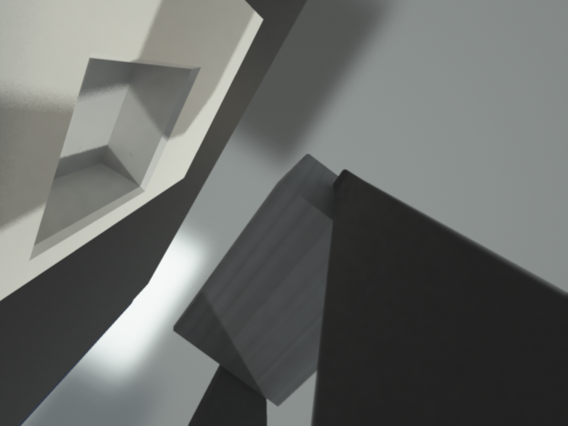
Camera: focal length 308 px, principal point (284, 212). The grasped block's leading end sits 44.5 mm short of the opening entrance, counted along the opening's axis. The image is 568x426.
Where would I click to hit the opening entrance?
(128, 148)
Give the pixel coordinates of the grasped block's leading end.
(249, 227)
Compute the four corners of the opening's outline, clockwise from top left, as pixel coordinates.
(95, 63), (196, 72), (144, 189), (37, 251)
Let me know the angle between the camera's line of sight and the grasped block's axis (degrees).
88.2 degrees
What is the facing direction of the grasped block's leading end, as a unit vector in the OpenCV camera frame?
[-0.80, -0.60, -0.03]
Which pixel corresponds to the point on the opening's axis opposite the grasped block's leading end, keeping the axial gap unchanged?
(251, 224)
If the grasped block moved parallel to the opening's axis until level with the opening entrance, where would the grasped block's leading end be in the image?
(124, 150)
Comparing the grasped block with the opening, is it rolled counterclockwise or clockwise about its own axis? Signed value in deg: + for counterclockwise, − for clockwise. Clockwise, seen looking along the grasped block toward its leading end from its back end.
-2.2
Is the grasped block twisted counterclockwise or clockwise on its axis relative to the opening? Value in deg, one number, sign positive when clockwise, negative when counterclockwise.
+2.2
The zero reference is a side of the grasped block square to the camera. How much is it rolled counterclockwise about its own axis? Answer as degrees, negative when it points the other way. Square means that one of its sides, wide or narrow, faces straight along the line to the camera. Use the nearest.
+26.4
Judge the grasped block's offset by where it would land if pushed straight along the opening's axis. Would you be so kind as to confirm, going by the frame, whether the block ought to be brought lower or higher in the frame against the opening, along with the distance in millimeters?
Higher, 1.0 mm
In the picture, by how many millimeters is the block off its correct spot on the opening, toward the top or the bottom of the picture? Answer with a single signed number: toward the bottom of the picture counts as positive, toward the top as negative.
+1.0 mm
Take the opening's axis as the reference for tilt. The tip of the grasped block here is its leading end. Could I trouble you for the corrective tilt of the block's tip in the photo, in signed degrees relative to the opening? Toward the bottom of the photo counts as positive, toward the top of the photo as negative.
+5.1°
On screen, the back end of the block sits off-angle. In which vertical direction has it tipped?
Down
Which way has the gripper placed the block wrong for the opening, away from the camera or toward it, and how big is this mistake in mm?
Toward the camera, 1.7 mm.
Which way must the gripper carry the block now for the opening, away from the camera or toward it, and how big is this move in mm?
Away from the camera, 1.7 mm.
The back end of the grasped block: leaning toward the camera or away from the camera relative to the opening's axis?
toward
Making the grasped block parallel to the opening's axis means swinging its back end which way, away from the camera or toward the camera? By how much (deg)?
away, 4.3 degrees
